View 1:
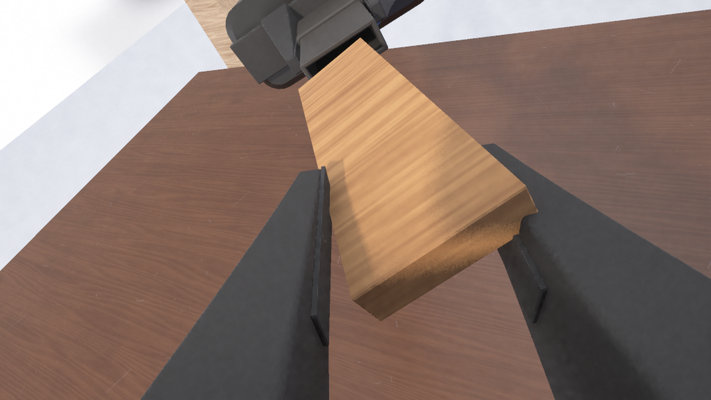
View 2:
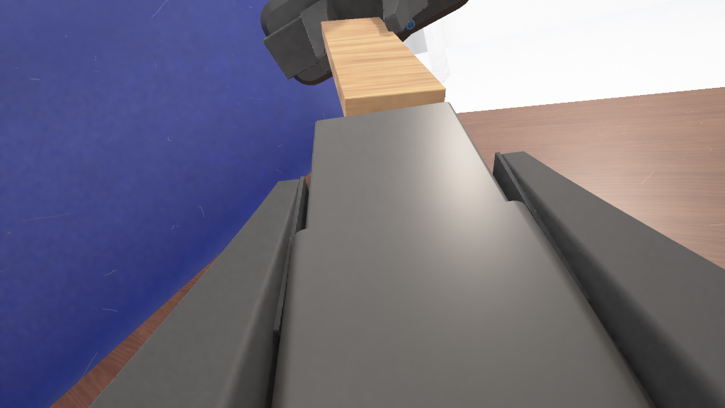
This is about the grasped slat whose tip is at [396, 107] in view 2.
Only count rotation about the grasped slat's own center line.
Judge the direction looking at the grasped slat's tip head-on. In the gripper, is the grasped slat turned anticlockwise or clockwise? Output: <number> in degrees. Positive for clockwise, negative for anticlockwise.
26

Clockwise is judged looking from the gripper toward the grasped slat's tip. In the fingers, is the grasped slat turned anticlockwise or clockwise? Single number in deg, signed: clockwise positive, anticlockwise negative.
-26

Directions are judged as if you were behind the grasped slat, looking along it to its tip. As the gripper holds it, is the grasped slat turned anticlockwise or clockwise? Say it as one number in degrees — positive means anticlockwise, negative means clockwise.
26

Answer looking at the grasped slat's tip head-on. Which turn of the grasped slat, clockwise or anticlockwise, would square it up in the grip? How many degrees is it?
26° anticlockwise
